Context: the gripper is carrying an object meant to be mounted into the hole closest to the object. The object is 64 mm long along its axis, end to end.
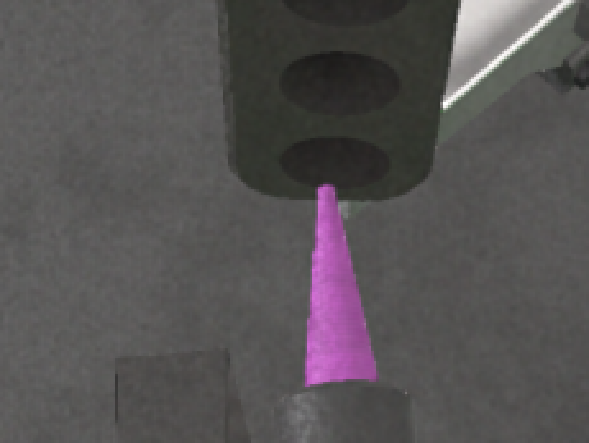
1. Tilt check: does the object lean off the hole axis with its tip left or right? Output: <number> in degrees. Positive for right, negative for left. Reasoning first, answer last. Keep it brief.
Tip at (326, 188)
20 mm back along its center line: (340, 368)
If it were straight, that would be at (321, 364)
The difference has a component of 18.8 px right
At about 9.85 px/mm, that's 18.8 / 9.85 = 1.9 mm
Its rear end leans asin(1.9 / 20) = 5° that way, so its tip points left
=> -5

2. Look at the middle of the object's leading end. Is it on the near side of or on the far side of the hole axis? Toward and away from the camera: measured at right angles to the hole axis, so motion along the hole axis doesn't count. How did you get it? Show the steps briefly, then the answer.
Tip at (326, 188), hole at (339, 85)
Gap along the axis ≈ 9.5 mm
Pushed straight in, it lands at (328, 111)
Its miss has a component of 26.9 px to the far side
Scale that way ≈ 4.84 px/mm
Offset = 26.9 / 4.84 = 5.6 mm
=> Far side
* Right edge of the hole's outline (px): (400, 86)
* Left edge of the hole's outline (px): (278, 83)
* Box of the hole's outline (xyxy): [279, 51, 400, 115]
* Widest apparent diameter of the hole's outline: 122 px
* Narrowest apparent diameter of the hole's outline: 64 px
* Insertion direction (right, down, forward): [0.02, -0.92, 0.40]
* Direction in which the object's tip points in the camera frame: [-0.07, -0.94, 0.34]
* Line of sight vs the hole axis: 59 deg
